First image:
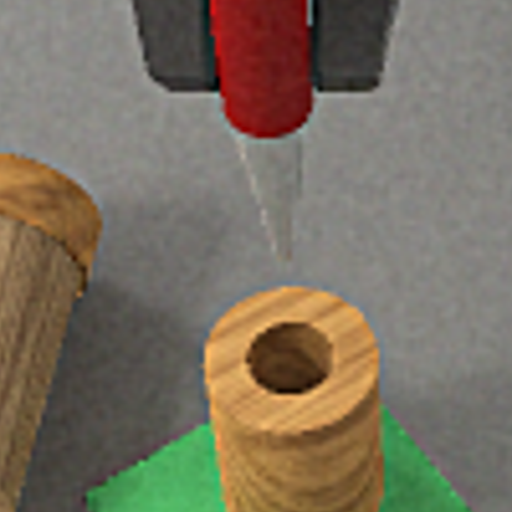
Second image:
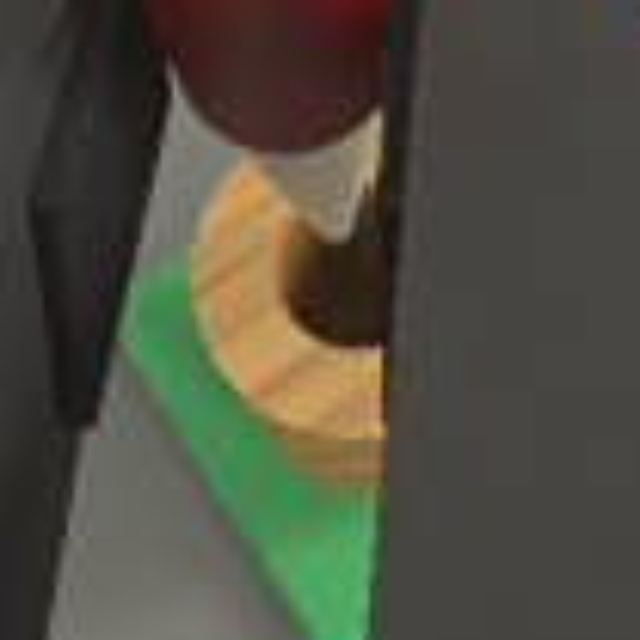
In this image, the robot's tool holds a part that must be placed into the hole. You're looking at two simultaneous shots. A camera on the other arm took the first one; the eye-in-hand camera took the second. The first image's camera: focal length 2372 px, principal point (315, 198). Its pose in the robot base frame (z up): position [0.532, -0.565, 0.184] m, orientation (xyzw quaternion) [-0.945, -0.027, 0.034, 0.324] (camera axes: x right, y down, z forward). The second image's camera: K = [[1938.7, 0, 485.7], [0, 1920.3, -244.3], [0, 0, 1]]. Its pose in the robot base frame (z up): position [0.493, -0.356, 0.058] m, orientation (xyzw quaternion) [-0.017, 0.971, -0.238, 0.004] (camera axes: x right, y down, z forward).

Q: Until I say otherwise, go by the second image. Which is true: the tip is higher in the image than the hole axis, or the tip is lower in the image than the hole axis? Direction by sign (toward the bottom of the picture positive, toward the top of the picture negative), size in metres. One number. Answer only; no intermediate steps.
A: 0.0022

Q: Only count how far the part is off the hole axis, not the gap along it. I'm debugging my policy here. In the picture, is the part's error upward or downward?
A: Downward

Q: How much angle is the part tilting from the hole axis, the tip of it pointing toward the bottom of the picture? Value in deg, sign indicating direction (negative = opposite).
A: 2
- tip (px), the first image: (283, 255)
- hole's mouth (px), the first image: (290, 358)
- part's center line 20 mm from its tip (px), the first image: (274, 161)
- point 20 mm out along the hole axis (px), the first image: (282, 270)
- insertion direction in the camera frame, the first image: [0.05, 0.61, 0.79]
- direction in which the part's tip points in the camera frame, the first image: [0.05, 0.59, 0.80]
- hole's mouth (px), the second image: (358, 265)
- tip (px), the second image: (335, 225)
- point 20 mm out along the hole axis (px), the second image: (339, 192)
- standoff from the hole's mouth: 0.0204 m
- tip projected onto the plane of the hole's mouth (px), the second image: (355, 296)
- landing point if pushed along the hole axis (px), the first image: (292, 344)
